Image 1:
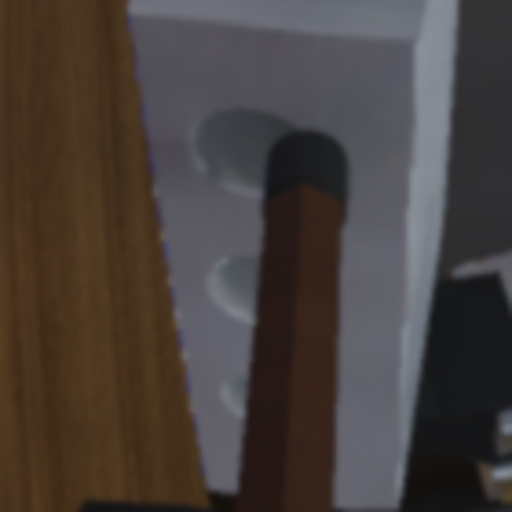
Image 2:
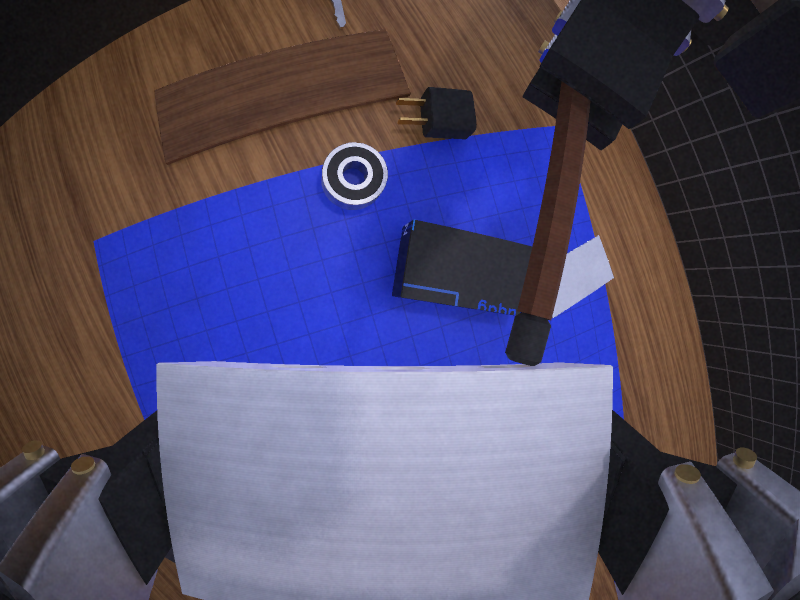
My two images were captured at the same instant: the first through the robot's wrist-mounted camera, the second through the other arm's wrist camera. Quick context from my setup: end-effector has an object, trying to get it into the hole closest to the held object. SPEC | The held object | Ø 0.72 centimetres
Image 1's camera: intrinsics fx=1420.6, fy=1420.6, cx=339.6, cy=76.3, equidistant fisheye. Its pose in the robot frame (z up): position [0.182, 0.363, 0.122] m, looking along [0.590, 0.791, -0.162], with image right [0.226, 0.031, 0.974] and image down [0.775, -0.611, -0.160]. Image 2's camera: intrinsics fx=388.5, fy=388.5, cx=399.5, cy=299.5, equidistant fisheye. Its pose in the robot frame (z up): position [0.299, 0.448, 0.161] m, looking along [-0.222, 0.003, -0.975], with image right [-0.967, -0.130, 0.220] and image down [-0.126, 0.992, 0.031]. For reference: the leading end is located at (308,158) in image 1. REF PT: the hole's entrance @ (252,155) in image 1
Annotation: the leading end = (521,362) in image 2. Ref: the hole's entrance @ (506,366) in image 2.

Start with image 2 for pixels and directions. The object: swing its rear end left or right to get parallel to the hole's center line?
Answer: Left
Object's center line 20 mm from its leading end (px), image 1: (298,303)
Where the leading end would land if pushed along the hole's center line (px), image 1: (309,150)
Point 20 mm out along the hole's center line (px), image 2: (504,268)
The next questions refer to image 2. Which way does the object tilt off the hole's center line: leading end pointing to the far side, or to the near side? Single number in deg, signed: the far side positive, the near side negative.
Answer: 4
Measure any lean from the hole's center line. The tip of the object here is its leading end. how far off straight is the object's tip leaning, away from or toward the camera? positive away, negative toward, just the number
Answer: +4°
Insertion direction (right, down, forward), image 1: [0.16, -0.70, 0.70]
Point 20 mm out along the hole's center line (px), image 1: (202,337)
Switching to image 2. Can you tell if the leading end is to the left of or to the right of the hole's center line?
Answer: Right
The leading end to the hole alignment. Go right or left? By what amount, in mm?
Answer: Left, 3.0 mm
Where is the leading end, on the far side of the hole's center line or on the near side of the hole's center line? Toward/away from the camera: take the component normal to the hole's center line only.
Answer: Near side
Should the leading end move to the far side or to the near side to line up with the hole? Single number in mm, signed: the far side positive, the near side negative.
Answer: 4.6
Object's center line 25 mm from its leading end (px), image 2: (553,234)
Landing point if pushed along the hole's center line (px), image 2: (521,367)
